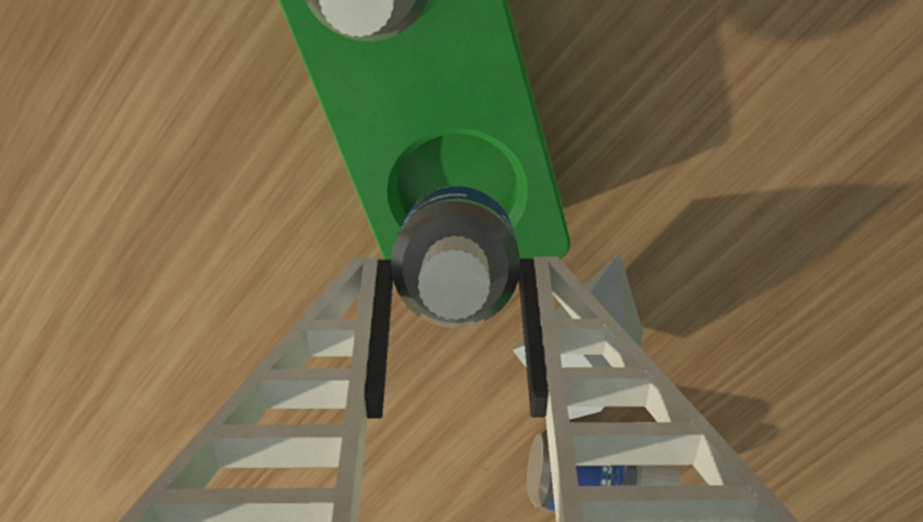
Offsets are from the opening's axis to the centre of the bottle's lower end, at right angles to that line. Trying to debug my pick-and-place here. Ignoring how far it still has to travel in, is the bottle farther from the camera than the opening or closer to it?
Farther
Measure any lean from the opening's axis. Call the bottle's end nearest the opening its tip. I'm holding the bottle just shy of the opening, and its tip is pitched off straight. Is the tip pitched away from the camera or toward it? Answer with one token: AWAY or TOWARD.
AWAY
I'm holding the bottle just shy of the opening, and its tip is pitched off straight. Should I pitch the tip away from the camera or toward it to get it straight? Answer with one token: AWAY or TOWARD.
TOWARD
